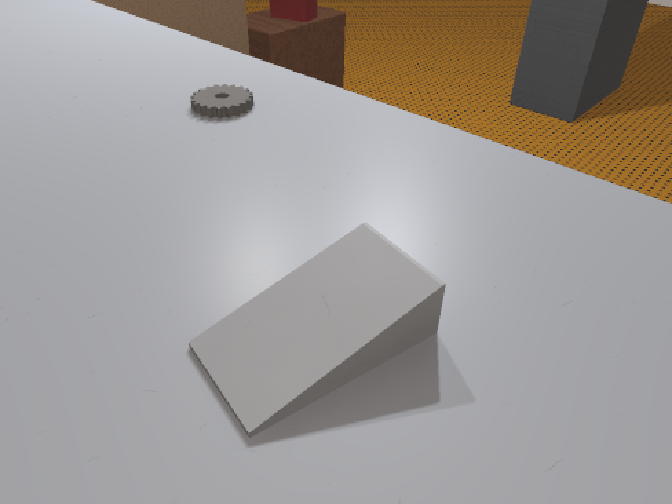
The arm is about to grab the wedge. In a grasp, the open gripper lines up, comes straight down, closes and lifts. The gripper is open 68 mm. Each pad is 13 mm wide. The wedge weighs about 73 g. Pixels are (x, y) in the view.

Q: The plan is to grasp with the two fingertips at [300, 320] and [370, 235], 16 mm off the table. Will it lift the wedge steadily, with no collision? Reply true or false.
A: false
